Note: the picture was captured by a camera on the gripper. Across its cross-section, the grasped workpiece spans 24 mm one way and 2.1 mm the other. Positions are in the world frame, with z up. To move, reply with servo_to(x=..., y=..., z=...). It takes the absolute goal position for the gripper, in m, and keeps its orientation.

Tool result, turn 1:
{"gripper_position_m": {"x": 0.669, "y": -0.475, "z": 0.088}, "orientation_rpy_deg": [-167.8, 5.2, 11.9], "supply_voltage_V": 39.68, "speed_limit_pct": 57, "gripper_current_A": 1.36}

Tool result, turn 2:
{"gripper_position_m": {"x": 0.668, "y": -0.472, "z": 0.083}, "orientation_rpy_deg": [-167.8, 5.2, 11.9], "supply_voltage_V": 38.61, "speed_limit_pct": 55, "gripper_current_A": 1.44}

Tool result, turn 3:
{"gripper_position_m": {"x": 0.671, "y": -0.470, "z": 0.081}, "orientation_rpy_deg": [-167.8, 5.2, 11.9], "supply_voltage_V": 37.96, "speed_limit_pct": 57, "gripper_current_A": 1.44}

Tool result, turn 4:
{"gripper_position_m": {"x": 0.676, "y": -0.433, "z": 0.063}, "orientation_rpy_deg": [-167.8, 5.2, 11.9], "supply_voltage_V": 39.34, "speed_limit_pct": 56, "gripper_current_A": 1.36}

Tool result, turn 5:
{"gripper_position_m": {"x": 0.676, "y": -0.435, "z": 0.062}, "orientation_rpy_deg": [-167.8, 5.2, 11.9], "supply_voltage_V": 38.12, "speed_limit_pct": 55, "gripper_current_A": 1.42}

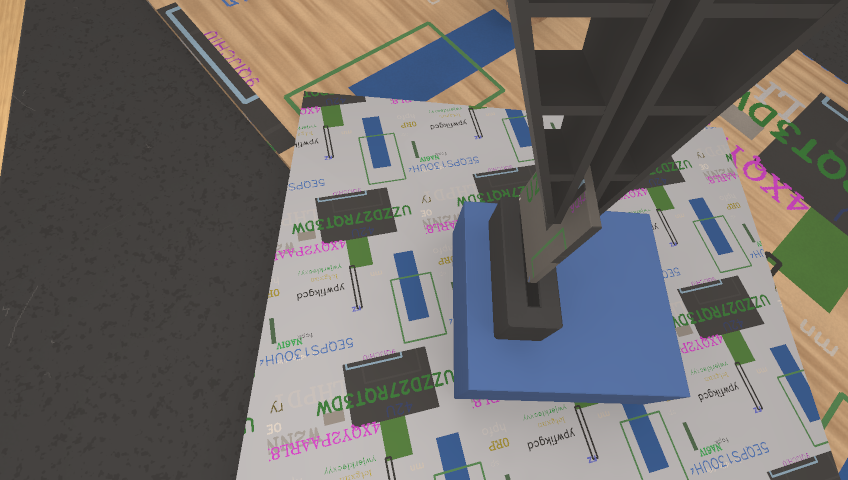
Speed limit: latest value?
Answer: 55%

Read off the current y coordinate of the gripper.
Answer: -0.435 m

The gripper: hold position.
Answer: servo_to(x=0.676, y=-0.435, z=0.062)

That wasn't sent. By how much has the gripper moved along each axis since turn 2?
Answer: {"x": 0.008, "y": 0.037, "z": -0.021}

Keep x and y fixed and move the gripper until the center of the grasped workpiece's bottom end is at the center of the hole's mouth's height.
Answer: servo_to(x=0.676, y=-0.435, z=0.062)
